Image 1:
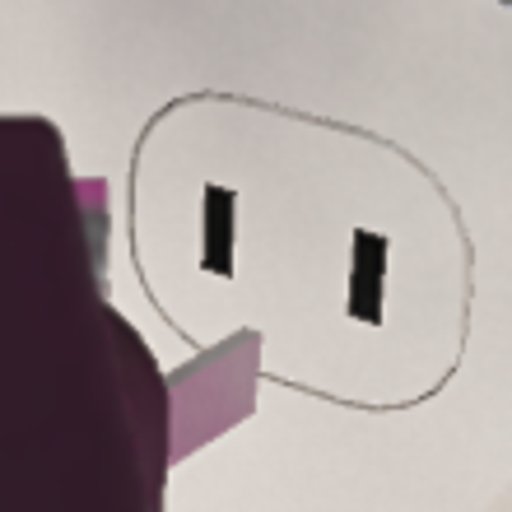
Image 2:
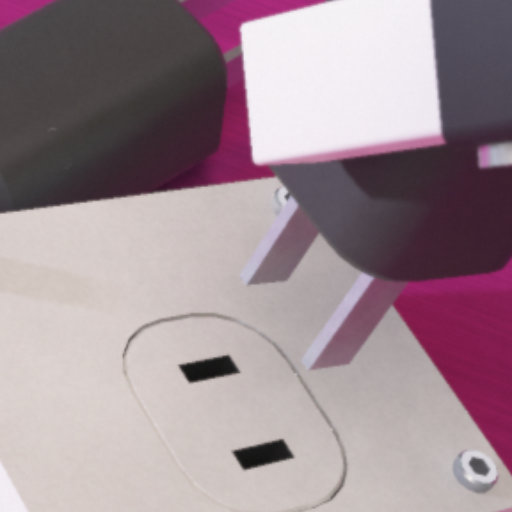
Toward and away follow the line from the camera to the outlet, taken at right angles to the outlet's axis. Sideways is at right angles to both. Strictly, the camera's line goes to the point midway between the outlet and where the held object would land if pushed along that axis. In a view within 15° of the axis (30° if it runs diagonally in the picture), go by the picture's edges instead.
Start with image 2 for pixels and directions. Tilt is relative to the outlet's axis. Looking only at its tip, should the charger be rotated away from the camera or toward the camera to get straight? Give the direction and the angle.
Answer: Away from the camera, 6°
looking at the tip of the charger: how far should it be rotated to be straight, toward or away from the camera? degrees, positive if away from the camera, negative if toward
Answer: +6°
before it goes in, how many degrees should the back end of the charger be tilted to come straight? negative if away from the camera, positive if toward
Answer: +6°
